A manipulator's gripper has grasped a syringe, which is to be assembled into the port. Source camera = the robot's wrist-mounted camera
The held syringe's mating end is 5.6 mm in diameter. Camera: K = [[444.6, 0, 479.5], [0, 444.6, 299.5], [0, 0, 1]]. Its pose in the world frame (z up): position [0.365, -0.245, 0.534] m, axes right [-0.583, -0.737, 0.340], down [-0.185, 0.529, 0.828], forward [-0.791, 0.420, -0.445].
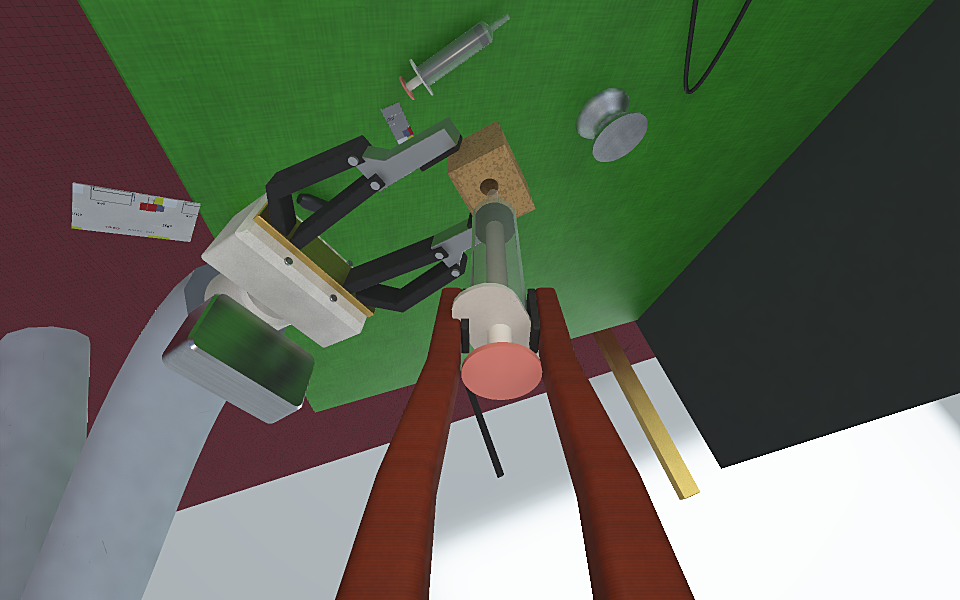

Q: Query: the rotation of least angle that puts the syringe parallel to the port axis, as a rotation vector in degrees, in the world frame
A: [2, -4, -1]
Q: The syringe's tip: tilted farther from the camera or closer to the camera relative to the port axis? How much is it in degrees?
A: 2° farther
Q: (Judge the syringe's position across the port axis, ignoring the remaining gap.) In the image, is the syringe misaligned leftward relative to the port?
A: No
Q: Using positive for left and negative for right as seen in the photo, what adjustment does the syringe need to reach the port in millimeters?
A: +1 mm
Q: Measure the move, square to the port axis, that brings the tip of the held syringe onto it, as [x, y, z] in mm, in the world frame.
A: [-0.5, 1.5, 0.3]
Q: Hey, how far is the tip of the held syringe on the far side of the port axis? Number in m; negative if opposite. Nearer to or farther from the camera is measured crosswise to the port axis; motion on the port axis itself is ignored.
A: -0.001
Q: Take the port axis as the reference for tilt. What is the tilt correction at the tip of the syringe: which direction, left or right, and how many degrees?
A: Left, 4°
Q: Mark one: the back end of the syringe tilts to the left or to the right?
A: left
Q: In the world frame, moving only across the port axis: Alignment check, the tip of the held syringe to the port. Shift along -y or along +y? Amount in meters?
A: 0.001 m +y
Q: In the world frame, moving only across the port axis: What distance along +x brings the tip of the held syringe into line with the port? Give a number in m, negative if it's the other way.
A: -0.001
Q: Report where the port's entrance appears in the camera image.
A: (489, 187)
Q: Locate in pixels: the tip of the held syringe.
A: (492, 194)
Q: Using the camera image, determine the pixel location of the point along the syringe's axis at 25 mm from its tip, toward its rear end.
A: (494, 224)
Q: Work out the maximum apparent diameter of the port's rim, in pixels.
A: 19
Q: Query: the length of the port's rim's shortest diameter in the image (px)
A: 17
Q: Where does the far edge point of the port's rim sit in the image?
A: (490, 195)
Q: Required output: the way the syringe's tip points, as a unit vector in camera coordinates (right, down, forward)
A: [0.00, -0.64, 0.77]
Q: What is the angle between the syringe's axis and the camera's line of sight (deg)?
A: 27
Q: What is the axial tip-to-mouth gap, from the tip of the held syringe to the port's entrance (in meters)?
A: 0.009
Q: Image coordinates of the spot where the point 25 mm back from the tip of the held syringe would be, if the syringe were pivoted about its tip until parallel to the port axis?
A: (499, 225)
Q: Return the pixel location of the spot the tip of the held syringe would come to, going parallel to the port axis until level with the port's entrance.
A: (490, 183)
